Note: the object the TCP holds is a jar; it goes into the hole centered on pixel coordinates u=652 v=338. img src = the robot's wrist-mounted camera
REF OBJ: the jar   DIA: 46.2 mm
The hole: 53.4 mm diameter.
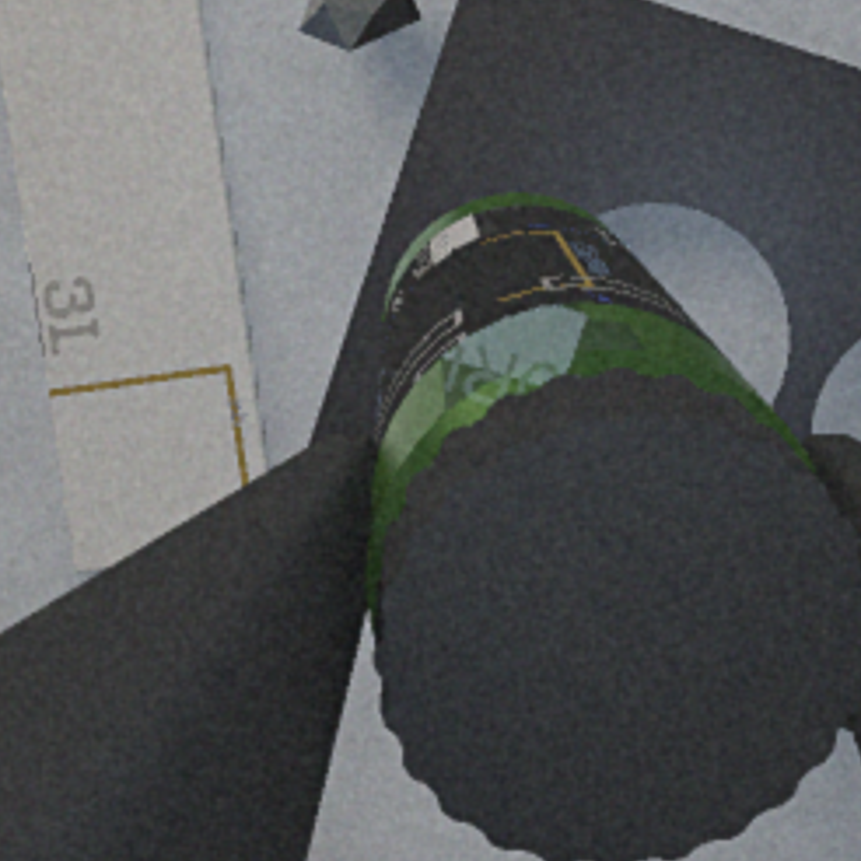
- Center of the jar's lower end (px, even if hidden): (516, 320)
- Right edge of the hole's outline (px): (789, 339)
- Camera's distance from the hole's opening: 23.2 cm
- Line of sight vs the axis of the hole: 4°
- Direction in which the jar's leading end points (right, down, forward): [-0.12, -0.24, 0.96]

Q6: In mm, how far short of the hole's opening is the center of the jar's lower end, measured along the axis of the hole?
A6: Unclear from nearly end-on: roughly 17 to 41 mm. A side view would help.
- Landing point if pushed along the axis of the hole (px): (538, 314)
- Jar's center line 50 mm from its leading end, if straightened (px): (456, 339)

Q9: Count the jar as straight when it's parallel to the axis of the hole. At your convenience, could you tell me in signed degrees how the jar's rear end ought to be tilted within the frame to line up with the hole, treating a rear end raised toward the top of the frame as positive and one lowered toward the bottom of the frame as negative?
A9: +12°

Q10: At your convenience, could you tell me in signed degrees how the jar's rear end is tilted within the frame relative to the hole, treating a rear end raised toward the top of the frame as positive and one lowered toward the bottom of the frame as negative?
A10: -12°

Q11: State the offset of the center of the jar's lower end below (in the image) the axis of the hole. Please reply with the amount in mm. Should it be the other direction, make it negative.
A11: -4.6

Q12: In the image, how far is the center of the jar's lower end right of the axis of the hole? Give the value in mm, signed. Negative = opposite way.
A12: -22.7

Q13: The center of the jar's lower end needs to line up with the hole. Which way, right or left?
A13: Right

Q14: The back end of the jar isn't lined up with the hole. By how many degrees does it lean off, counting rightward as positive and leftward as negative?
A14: +14°

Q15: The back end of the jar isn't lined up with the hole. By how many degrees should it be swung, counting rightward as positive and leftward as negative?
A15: -14°
